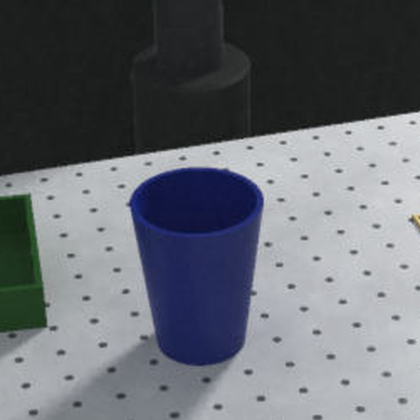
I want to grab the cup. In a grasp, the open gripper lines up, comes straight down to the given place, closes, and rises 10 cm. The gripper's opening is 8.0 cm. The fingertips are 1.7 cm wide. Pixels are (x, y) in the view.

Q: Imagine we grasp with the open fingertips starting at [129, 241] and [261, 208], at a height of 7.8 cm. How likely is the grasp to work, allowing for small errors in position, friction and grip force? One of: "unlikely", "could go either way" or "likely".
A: likely
